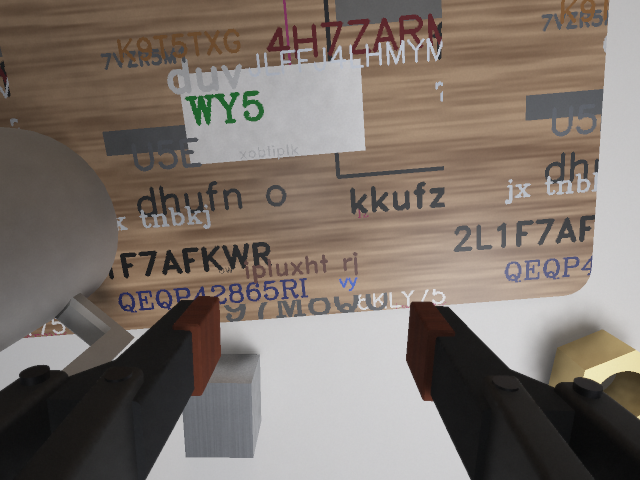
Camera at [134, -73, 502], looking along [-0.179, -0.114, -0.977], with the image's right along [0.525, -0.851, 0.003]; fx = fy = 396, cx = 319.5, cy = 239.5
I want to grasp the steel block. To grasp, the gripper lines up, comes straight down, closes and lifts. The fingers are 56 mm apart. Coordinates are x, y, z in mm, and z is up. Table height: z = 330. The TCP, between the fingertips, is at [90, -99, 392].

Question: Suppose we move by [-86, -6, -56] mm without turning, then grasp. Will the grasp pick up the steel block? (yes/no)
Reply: yes

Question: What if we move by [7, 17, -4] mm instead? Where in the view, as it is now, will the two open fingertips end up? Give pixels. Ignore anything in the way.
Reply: [184, 276] and [371, 280]

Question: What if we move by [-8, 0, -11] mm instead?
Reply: [216, 333] and [386, 338]
